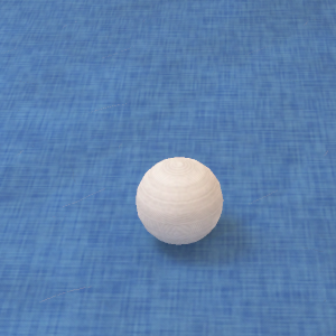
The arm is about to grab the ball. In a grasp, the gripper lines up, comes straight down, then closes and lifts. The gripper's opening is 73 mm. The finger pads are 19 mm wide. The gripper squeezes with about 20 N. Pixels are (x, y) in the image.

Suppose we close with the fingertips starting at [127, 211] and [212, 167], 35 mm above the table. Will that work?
Yes
